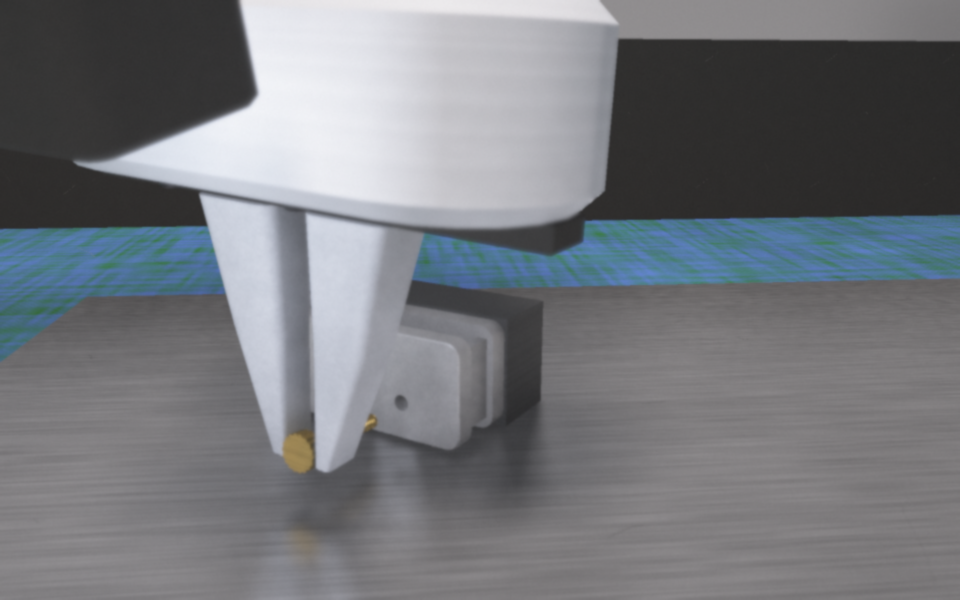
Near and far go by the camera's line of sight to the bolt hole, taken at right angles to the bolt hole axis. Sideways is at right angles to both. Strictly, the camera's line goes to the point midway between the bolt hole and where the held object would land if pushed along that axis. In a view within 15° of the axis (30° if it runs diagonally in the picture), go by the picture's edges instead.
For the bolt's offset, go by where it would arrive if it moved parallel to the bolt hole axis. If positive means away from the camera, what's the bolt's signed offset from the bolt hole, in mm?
+3.4 mm

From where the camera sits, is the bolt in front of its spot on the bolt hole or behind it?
behind

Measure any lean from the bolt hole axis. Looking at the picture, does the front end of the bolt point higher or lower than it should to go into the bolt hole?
lower

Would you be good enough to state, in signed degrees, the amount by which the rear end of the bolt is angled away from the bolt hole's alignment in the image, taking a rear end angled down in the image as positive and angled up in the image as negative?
-4°

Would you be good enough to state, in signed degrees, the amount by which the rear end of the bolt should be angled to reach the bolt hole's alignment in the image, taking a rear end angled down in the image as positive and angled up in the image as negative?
+4°

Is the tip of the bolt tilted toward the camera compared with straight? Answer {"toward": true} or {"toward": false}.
{"toward": false}

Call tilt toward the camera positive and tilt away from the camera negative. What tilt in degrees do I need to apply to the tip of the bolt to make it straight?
+4°
